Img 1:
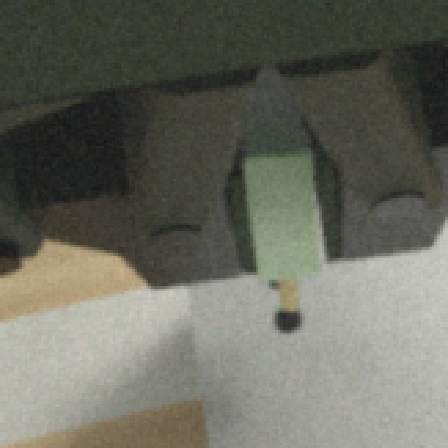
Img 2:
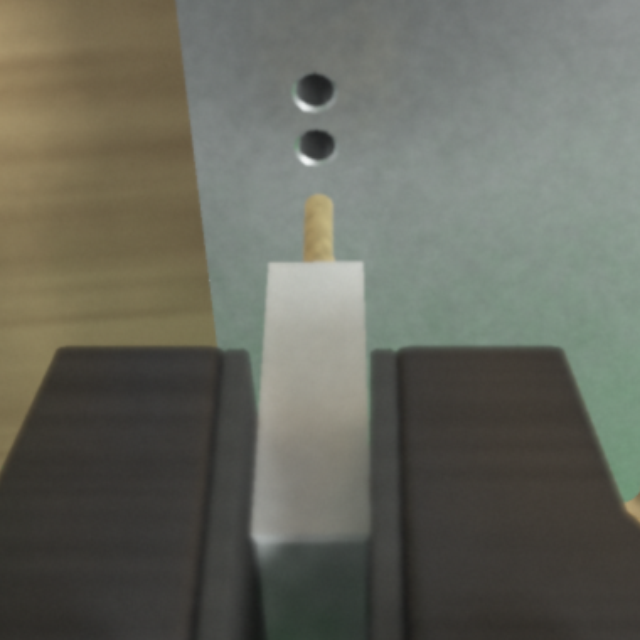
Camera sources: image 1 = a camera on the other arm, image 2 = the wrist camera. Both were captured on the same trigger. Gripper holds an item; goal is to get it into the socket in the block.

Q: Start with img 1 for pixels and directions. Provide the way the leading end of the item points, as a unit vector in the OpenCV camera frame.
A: [0.02, 0.36, 0.93]
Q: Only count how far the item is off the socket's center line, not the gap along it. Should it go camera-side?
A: No.
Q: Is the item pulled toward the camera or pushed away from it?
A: pulled
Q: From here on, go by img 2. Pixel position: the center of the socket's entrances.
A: [315, 120]
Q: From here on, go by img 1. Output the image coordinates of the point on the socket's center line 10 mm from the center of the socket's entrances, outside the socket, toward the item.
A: [277, 248]
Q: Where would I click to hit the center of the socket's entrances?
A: [284, 297]
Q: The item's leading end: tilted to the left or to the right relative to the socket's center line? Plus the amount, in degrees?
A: 1° left
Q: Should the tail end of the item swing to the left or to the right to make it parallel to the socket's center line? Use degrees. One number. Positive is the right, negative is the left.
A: -1
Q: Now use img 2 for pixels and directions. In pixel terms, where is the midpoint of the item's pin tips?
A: [319, 232]
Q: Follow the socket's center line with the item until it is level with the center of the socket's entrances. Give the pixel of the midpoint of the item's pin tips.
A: [323, 158]
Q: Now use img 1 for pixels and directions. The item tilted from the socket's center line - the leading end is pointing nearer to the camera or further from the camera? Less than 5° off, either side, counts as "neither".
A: neither
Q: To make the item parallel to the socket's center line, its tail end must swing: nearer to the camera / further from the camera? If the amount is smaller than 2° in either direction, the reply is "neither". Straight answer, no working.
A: neither
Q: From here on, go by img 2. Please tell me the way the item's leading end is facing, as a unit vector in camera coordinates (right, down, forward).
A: [-0.02, -0.68, 0.74]
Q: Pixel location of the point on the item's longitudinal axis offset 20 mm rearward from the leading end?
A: [316, 436]
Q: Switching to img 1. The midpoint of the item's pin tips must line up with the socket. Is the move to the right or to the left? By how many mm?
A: 0.5 mm left
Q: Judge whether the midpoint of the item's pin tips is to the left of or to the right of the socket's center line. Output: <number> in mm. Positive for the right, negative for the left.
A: 0.5
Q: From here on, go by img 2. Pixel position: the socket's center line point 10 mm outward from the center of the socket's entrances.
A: [311, 196]
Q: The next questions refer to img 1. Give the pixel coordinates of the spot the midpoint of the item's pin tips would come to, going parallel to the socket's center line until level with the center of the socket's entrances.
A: [293, 326]
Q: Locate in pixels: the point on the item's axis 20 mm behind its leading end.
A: [276, 173]
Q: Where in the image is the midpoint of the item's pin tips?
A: [286, 280]
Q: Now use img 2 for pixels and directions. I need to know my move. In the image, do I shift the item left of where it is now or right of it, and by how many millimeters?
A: Left of it, 0.8 mm
